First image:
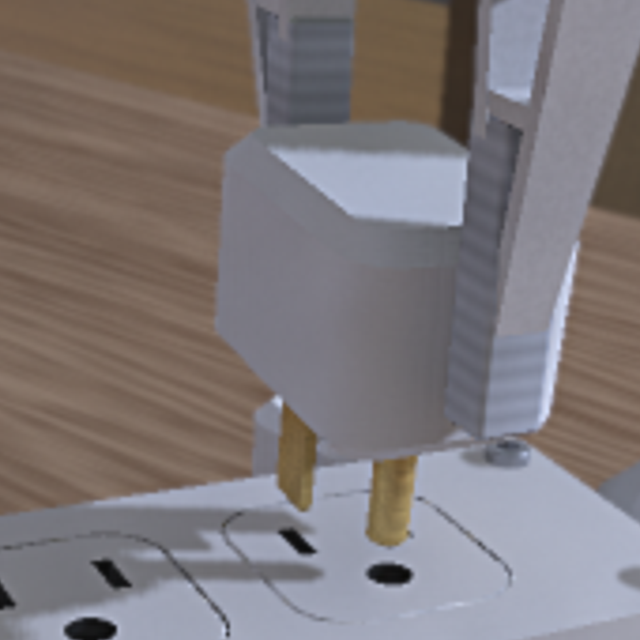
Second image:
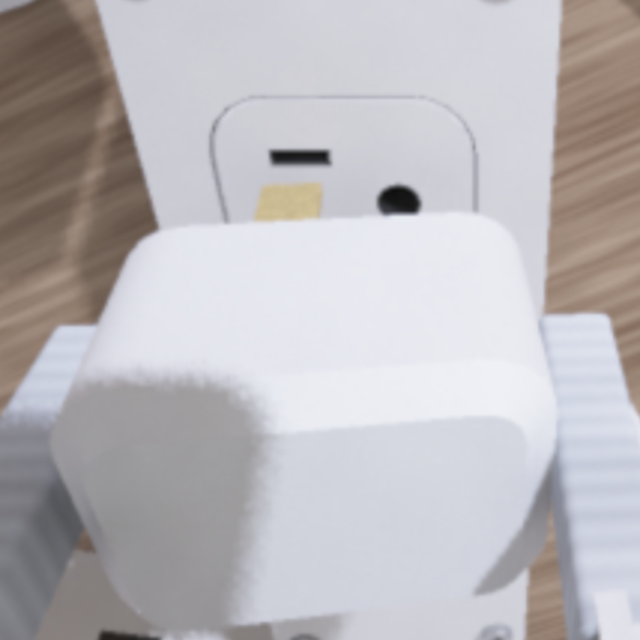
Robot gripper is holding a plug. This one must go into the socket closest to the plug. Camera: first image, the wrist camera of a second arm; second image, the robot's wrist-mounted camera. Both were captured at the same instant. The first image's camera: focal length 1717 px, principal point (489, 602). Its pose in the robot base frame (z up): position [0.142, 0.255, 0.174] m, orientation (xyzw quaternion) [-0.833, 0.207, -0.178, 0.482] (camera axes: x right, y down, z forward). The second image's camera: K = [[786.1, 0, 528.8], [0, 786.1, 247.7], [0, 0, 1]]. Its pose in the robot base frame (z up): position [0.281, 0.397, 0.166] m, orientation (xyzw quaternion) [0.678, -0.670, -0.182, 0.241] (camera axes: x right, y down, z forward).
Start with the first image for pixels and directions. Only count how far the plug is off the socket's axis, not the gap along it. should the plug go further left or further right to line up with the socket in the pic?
further right

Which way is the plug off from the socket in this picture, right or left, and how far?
Left, 0.7 mm
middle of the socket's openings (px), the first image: (365, 551)
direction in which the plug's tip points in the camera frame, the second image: [-0.15, -0.57, 0.81]
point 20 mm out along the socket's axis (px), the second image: (328, 308)

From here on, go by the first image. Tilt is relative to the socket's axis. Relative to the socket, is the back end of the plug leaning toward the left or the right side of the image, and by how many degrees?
Toward the right side, 2 degrees

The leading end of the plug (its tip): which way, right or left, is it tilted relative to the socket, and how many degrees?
Left, 2°
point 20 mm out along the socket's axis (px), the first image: (377, 391)
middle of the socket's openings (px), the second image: (350, 204)
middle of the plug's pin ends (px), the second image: (345, 232)

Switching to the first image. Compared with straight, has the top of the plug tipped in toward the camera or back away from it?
It has tipped 4 degrees in toward the camera.
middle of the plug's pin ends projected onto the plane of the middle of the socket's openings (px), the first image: (359, 552)
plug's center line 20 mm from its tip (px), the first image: (380, 353)
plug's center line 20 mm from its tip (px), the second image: (338, 348)
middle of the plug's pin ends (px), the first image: (362, 513)
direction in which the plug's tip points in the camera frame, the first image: [-0.14, 0.84, 0.53]
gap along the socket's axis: 5.1 mm
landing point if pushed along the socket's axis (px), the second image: (350, 209)
